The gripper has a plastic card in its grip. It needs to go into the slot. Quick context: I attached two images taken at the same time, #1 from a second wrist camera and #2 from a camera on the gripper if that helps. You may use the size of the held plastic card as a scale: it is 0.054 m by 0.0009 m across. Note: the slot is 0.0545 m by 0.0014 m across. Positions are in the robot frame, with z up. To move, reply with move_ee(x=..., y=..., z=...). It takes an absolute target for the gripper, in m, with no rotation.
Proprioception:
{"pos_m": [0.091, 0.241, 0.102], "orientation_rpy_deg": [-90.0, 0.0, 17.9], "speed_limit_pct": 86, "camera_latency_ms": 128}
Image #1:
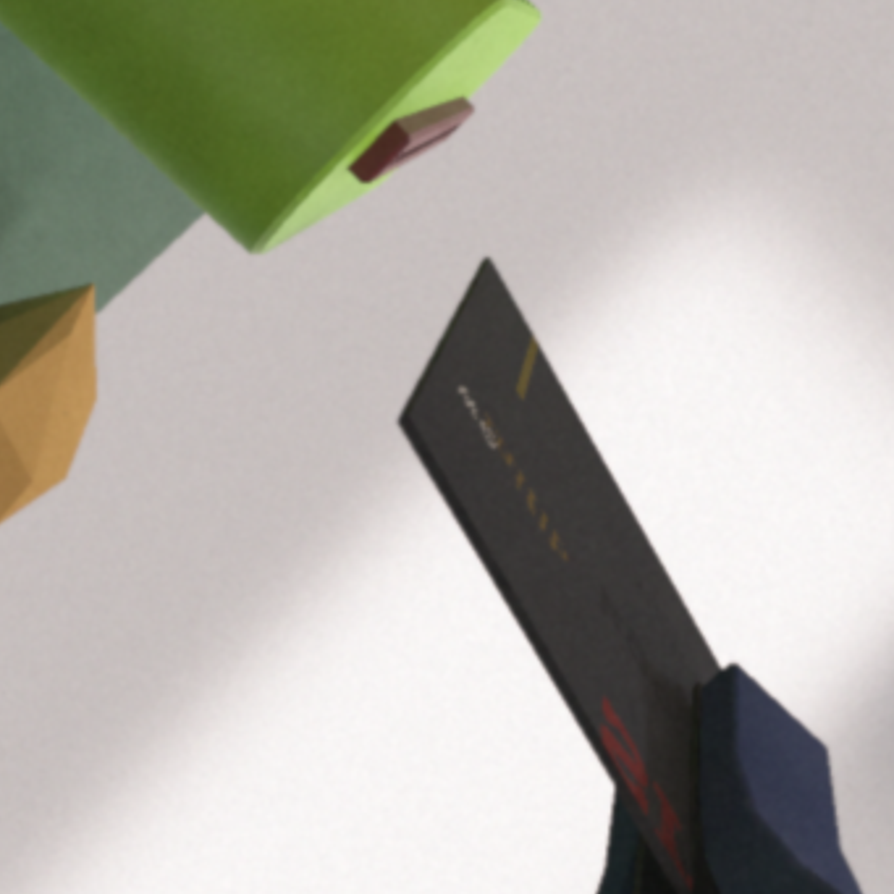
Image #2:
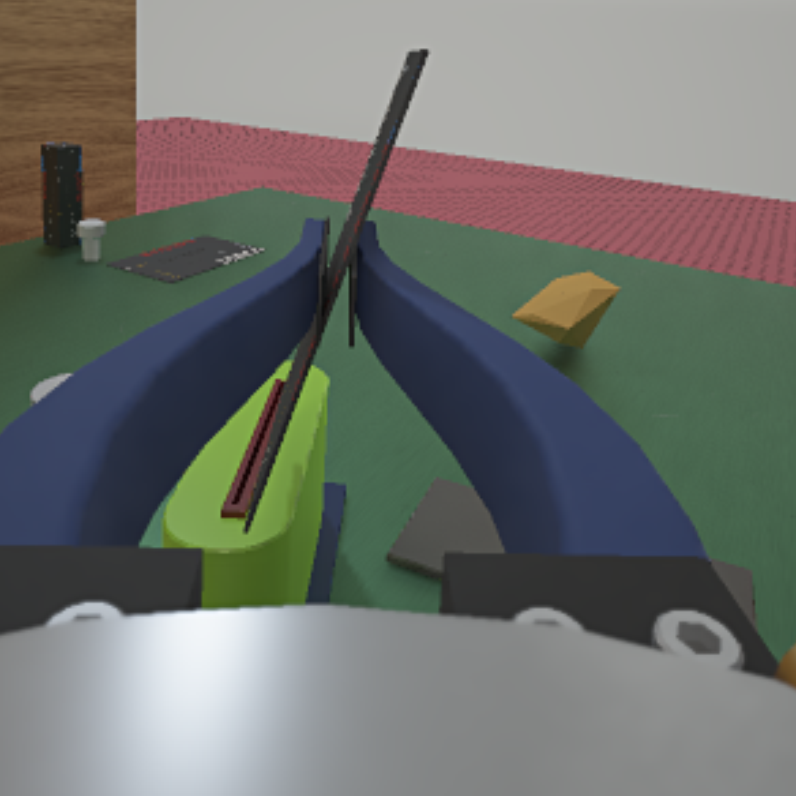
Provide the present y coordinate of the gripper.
0.241 m
